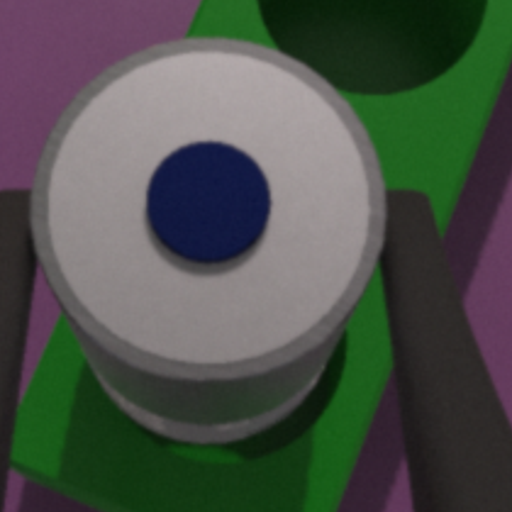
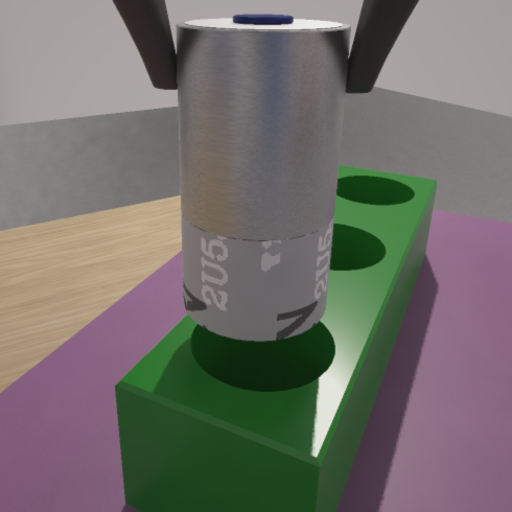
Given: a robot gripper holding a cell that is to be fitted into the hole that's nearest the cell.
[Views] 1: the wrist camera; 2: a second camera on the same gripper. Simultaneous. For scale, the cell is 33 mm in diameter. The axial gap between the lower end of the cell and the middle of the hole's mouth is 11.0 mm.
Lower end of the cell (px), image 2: [254, 298]
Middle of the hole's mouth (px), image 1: [223, 337]
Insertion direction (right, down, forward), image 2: [-0.01, 0.93, 0.37]
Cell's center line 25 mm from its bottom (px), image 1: [208, 280]
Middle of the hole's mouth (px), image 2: [262, 340]
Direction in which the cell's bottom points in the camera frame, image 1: [0.00, 0.25, 0.97]
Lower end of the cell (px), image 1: [207, 317]
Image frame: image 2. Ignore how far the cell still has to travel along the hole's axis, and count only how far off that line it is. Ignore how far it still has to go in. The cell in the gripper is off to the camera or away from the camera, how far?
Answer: Away from the camera, 1.0 mm.
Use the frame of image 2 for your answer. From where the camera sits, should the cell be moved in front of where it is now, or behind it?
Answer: in front
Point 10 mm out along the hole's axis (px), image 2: [263, 304]
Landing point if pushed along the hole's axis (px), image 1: [207, 330]
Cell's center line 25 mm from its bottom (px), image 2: [257, 198]
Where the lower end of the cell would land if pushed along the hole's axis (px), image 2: [253, 337]
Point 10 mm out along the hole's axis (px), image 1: [224, 325]
